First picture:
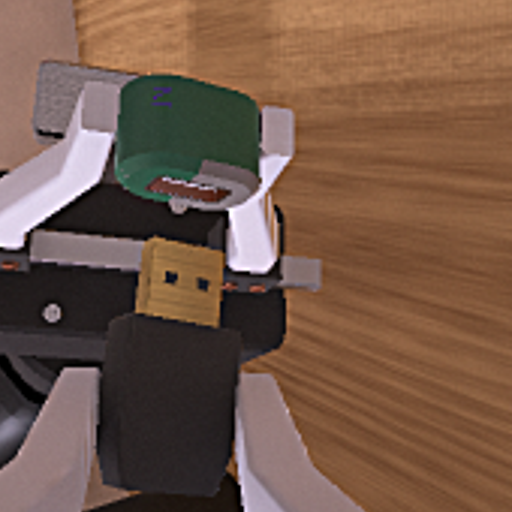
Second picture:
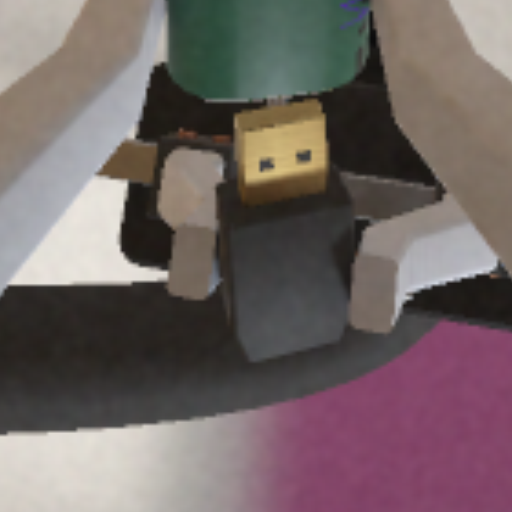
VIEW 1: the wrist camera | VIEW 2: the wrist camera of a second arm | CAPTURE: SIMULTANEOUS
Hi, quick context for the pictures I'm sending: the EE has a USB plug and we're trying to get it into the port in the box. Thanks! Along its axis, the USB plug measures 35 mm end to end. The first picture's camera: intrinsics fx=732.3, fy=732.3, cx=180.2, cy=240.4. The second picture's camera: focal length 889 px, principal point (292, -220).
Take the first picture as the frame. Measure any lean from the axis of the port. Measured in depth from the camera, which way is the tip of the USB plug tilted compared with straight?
Toward the camera

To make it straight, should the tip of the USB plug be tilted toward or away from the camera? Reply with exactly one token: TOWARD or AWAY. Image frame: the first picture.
AWAY

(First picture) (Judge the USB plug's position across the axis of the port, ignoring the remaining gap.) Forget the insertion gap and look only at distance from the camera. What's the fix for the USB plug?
Move it away from the camera.

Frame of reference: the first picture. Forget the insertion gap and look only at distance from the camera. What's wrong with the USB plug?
Too close to the camera.

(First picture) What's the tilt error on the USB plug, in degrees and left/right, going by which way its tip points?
5° right

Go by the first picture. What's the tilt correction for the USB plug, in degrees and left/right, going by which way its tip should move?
5° left

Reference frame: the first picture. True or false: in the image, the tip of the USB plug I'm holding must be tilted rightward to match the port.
False
